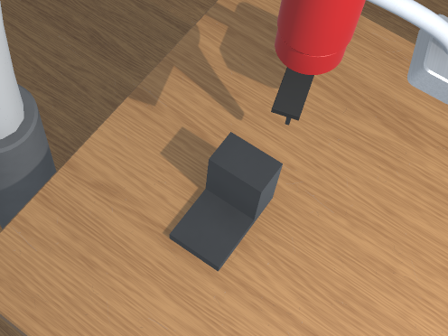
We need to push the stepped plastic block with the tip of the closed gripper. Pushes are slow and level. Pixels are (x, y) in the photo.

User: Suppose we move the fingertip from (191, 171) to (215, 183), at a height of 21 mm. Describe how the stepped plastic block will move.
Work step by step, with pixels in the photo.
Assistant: In the photo, it goes mostly right.
The center of mass is at (235, 189). Projected to the push's height, it's at (234, 193).
The push's line passes through the center of mass.
Pushing right, through the center of mass, slides it with almost no turn.
Answer: It slides along with almost no turn.
